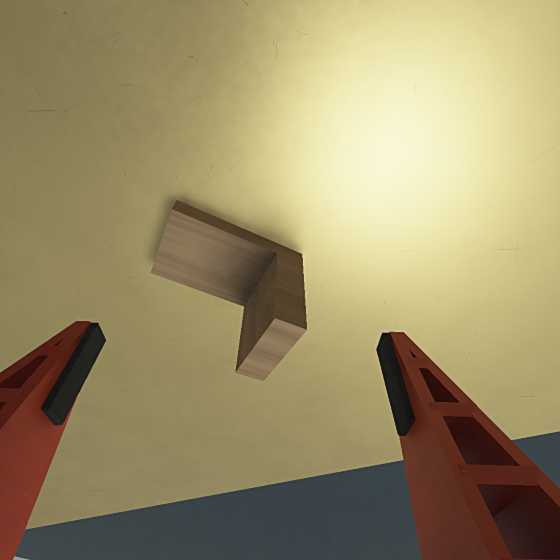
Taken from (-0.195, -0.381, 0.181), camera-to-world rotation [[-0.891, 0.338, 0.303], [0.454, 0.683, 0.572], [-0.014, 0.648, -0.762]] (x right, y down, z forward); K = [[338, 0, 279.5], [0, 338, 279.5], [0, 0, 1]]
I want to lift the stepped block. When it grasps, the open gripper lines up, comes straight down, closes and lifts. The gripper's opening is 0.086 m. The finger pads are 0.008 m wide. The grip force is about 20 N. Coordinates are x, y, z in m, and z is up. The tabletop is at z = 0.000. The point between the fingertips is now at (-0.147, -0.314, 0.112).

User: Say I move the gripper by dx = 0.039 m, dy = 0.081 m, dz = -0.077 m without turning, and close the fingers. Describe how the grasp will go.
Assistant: It's held firmly, and lifts cleanly.
